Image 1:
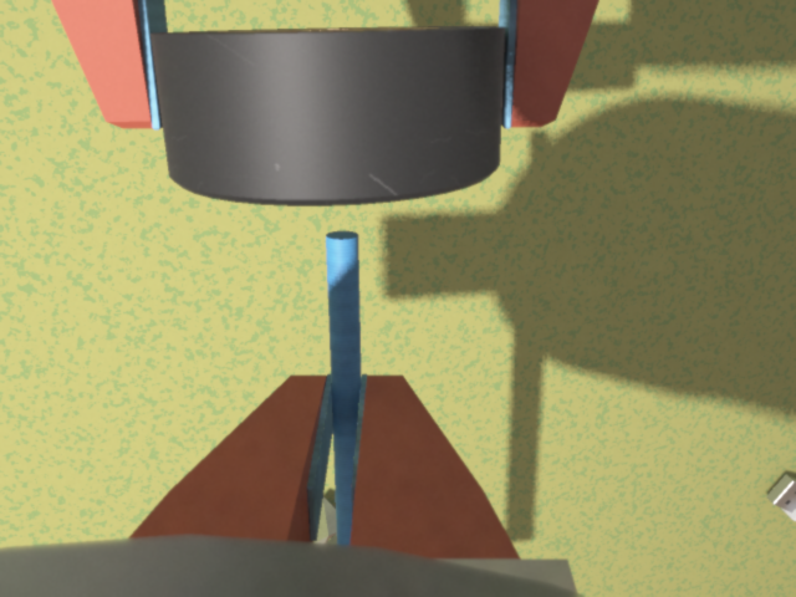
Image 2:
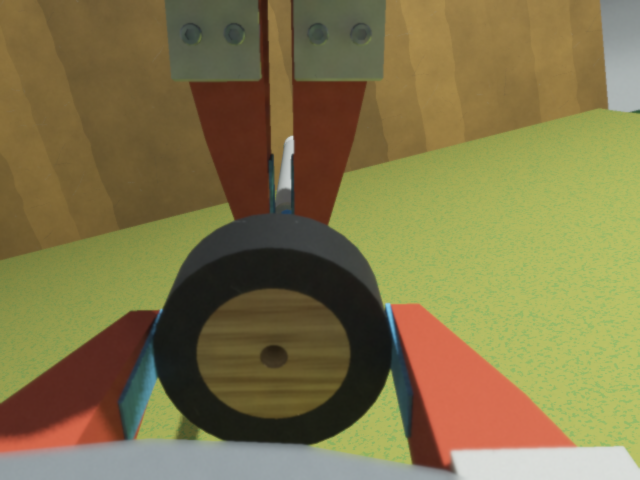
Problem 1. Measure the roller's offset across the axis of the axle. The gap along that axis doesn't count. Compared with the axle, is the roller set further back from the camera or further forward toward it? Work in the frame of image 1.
Further forward
